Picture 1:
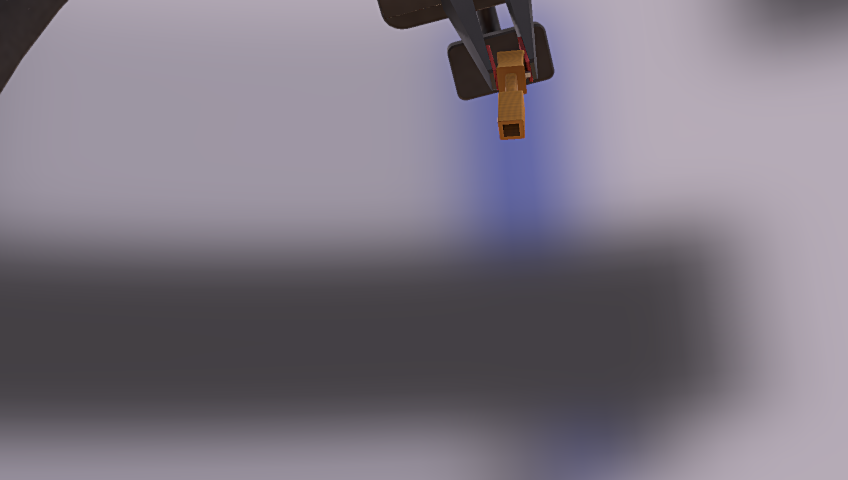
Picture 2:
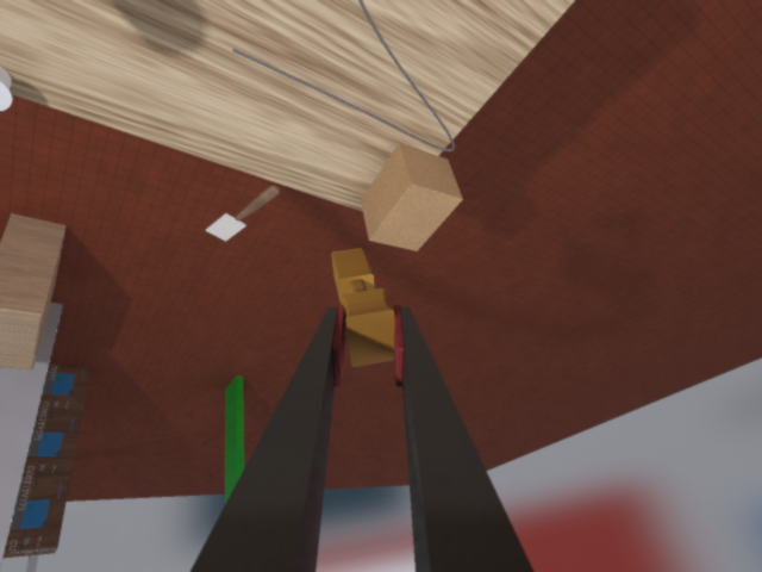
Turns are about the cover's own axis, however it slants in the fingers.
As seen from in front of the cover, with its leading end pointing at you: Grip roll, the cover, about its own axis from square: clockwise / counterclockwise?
clockwise
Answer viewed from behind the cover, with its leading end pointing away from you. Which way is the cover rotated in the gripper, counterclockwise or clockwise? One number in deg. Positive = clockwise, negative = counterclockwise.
-3.9
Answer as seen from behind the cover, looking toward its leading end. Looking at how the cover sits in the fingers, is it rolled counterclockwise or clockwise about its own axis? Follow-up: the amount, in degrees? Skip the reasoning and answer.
3.9° counterclockwise
